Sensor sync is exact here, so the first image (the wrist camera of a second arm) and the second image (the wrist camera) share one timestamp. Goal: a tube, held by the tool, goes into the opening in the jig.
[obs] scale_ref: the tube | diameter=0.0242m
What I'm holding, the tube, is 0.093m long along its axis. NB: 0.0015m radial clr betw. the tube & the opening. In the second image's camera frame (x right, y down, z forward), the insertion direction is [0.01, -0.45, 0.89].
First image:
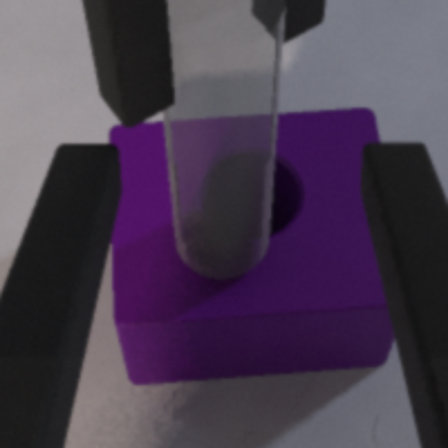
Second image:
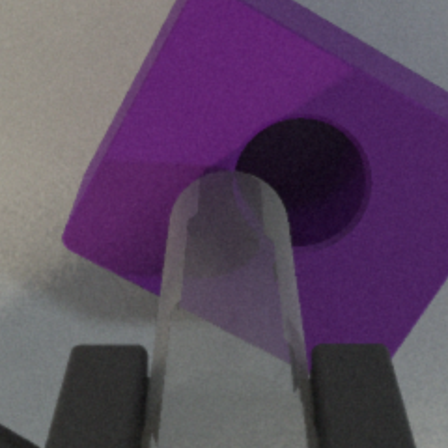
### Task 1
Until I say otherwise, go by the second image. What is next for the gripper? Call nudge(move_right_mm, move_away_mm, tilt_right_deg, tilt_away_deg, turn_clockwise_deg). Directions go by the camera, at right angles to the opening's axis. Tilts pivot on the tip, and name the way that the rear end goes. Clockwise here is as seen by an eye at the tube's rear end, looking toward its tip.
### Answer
nudge(15.1, -6.6, 0, 0, 0)
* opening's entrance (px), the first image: (249, 193)
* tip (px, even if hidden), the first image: (222, 238)
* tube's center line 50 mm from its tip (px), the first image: (220, 130)
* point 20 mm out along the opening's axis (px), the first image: (251, 152)
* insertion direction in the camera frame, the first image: [0.00, 0.52, 0.85]
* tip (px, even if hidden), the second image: (228, 226)
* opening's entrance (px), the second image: (299, 185)
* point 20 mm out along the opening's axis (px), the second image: (305, 217)
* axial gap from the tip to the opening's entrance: 2.0 mm
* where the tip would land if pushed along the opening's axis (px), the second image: (228, 223)
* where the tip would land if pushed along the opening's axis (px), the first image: (222, 241)
